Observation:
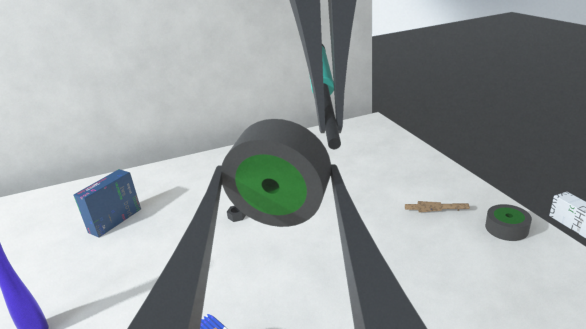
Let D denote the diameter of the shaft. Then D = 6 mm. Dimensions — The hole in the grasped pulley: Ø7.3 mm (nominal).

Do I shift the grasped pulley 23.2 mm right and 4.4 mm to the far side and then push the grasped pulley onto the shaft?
No. Swing the grasped pulley's rear end 17 deg right, pivoting on its leading end. Then make that move, and slide it straight on.
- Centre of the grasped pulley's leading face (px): (282, 162)
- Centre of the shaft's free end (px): (334, 143)
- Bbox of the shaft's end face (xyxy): [327, 138, 341, 149]
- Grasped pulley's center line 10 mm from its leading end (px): (276, 175)
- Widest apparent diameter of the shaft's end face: 13 px
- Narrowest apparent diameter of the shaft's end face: 11 px
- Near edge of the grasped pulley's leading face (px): (276, 117)
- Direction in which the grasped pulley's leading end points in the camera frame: [0.26, -0.55, 0.79]
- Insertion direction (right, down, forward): [-0.03, -0.57, 0.82]
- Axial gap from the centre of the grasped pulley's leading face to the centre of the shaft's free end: 16.4 mm
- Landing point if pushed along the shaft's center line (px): (282, 141)
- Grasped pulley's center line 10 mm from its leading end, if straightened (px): (283, 175)
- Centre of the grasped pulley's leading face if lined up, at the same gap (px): (338, 164)
